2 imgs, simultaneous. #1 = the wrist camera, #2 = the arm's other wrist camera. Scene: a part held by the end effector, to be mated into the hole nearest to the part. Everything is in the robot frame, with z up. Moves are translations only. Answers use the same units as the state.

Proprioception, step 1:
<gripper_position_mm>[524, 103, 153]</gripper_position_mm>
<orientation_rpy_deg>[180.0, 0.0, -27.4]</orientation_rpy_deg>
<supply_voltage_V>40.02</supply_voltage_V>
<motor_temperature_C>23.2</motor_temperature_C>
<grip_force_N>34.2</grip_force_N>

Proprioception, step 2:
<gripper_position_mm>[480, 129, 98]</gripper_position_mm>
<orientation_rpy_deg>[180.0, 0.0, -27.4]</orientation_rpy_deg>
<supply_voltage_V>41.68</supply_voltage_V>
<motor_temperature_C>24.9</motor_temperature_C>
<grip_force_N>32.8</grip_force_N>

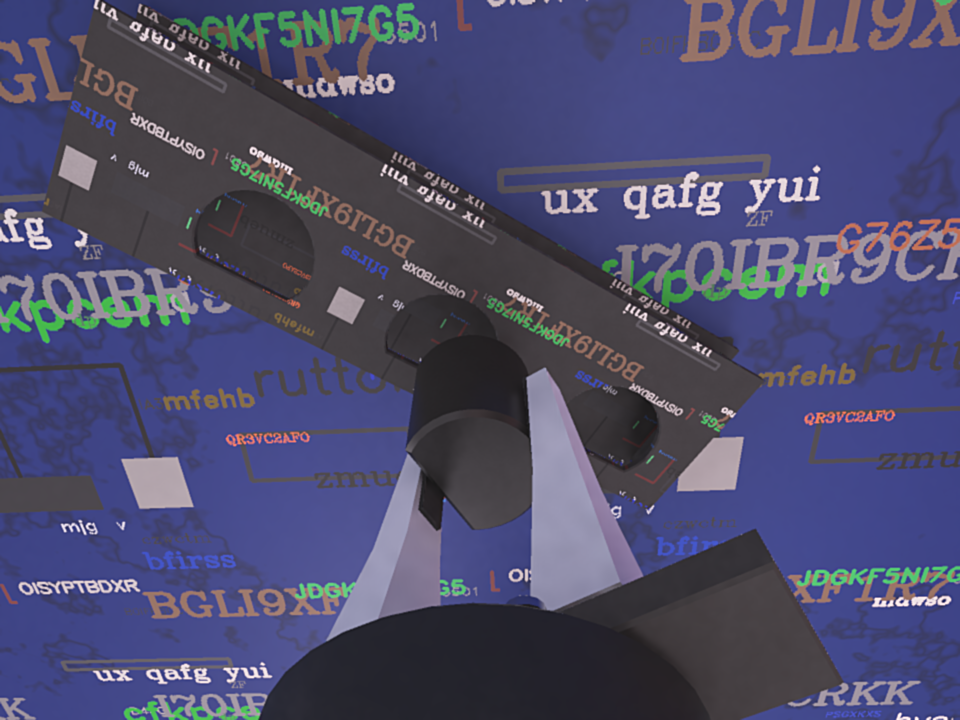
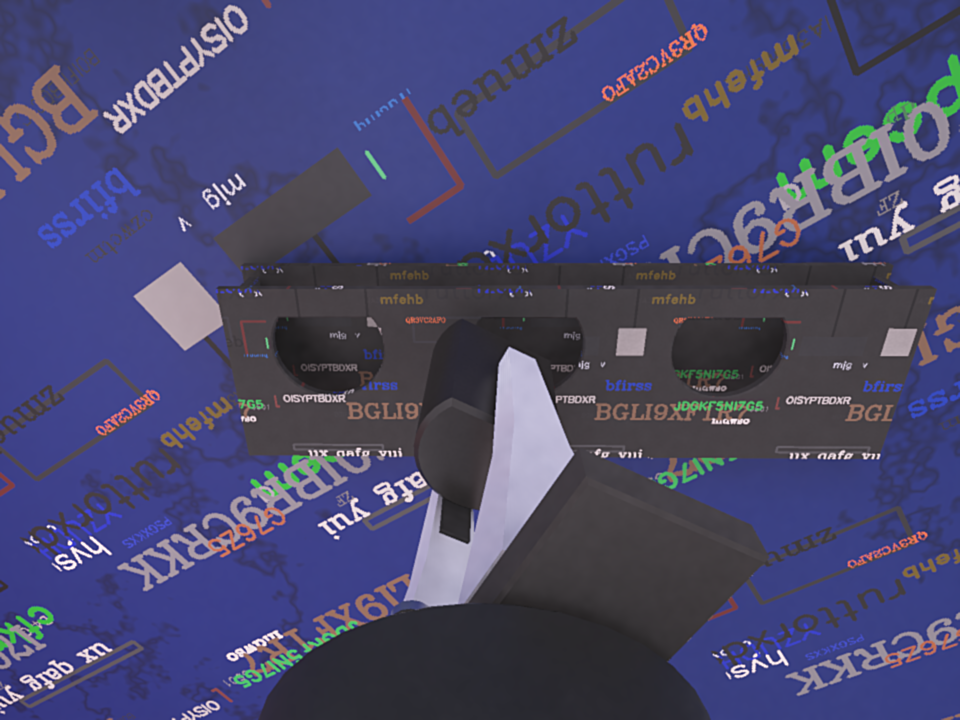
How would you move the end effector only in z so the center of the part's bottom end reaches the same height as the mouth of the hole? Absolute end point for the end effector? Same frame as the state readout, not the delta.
[480, 129, 86]

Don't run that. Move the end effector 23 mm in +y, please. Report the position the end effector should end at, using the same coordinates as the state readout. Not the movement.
[480, 152, 98]

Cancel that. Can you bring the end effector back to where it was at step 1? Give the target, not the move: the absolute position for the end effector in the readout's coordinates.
[524, 103, 153]
